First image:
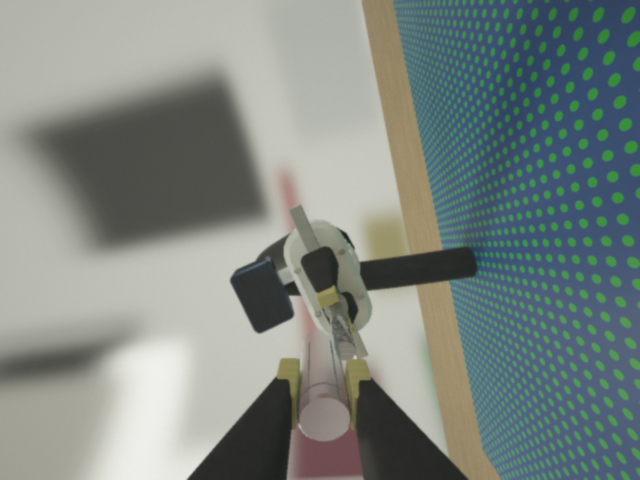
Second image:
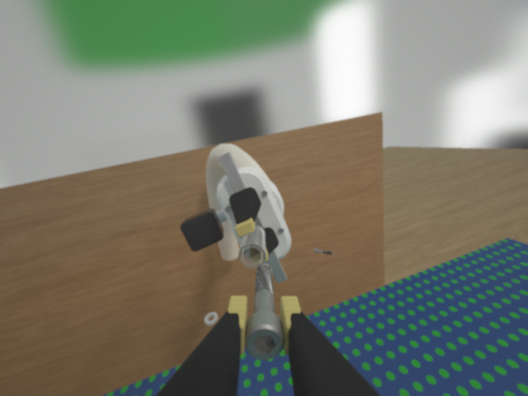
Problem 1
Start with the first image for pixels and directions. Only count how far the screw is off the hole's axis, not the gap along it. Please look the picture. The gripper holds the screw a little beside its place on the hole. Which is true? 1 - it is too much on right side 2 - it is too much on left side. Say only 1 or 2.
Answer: 1

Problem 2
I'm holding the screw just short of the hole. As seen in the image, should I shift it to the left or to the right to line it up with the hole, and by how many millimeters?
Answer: To the left, 9.1 mm

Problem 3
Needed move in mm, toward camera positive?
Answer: 3.9 mm
